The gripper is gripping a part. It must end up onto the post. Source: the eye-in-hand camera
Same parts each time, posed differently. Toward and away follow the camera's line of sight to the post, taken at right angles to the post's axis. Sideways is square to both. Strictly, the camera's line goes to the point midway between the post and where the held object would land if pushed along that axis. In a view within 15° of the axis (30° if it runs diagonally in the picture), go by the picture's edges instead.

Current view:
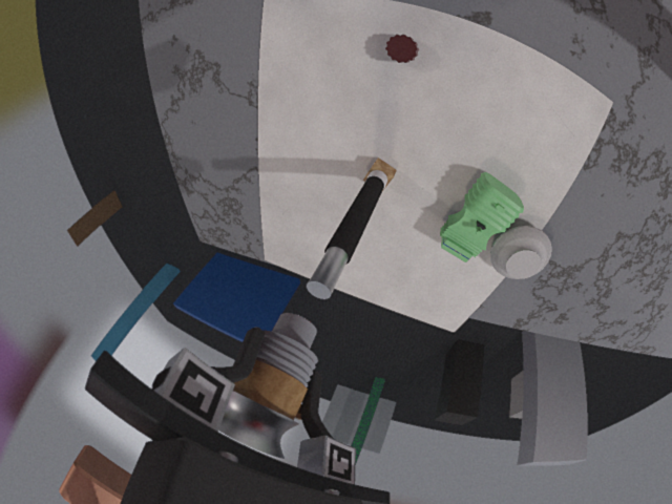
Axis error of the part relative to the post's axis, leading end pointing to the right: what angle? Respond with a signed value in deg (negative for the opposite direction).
-2
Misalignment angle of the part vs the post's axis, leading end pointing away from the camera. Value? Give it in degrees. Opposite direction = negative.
-1
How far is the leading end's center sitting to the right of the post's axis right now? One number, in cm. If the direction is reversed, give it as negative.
-0.1

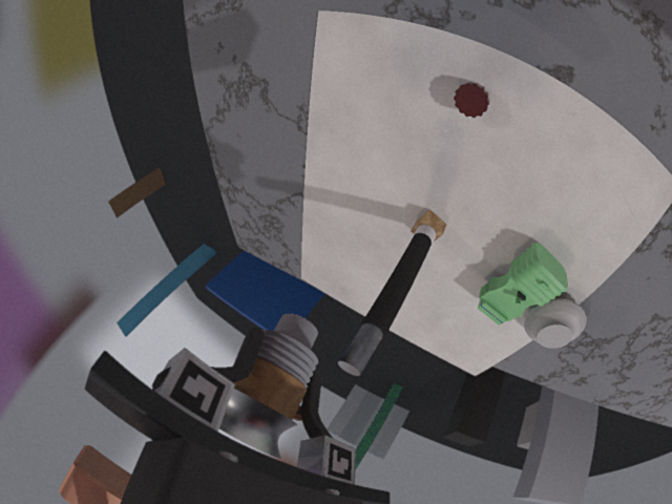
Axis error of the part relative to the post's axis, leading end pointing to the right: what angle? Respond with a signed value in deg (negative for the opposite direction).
-10
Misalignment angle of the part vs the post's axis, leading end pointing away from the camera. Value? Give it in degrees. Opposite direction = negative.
4
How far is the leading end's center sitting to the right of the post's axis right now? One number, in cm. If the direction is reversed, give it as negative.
-2.8

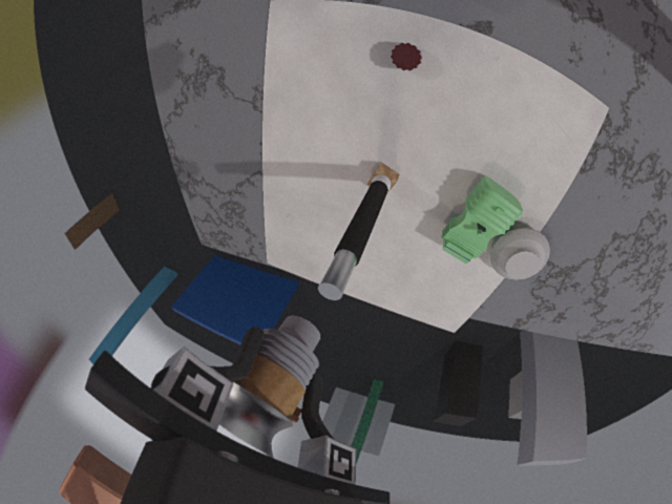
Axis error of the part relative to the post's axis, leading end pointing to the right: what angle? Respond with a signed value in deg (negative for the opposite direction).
5
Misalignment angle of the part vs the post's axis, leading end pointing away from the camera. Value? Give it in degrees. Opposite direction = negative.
3
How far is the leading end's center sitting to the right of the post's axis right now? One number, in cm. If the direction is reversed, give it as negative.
-0.3

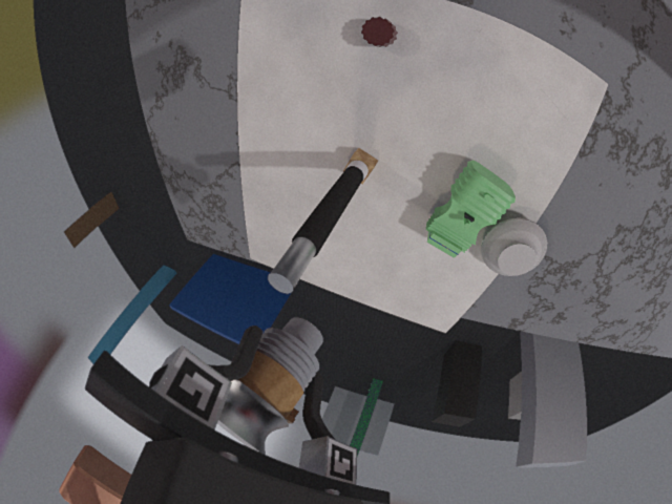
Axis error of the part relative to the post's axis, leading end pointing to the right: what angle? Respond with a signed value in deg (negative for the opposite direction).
10
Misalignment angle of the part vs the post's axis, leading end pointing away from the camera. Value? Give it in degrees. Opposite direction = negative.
4
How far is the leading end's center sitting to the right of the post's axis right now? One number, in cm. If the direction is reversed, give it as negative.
1.9

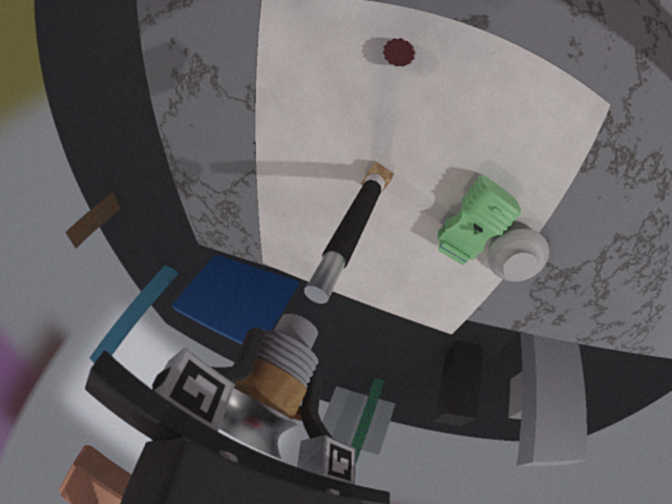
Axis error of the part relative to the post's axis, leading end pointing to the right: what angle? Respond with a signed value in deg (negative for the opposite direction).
0
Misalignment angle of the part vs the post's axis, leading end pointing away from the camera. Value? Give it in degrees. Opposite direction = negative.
0
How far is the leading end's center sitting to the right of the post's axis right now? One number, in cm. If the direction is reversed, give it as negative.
0.0

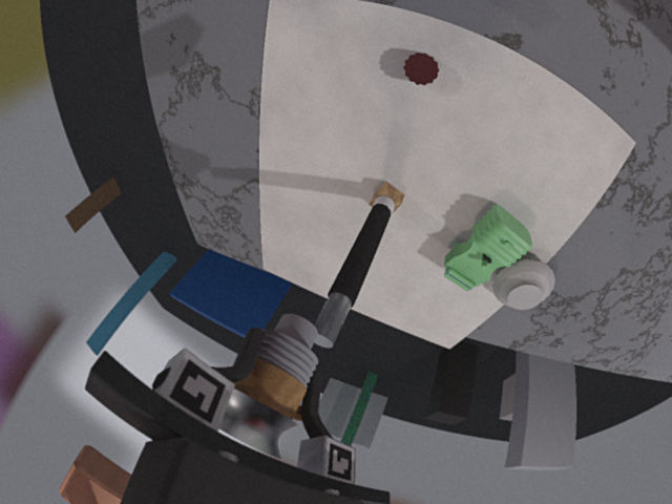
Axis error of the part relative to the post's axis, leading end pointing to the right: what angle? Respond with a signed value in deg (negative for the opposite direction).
-1
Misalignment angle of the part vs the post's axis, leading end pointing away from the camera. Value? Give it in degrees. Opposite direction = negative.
2
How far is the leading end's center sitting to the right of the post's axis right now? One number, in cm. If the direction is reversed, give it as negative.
-1.1

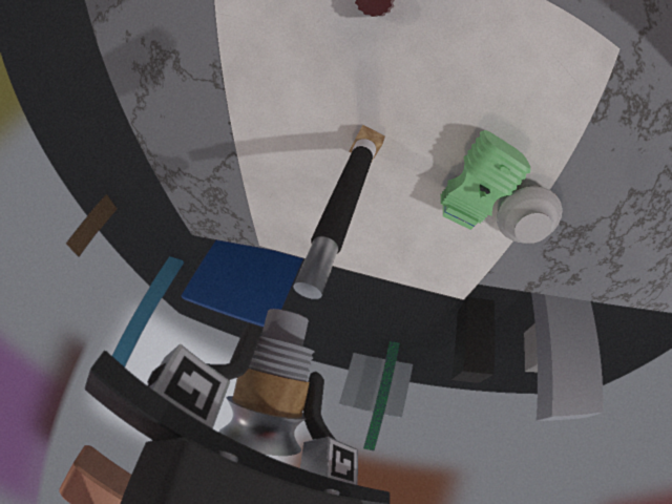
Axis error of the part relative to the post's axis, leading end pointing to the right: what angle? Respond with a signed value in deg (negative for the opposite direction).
-8
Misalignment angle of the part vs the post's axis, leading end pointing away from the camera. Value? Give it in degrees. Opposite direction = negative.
-8
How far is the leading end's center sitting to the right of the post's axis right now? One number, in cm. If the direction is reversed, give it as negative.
-0.3

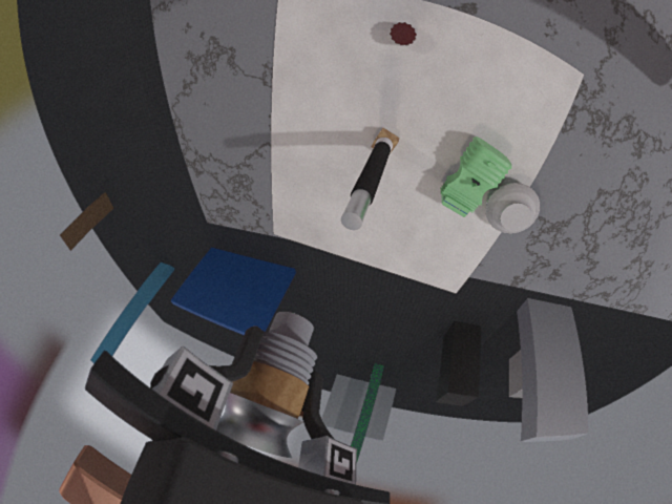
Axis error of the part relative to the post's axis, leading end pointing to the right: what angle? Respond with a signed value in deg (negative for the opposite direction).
-3
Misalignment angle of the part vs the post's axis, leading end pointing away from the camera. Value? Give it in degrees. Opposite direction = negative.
-1
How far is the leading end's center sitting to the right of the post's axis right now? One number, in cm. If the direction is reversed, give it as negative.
-0.5
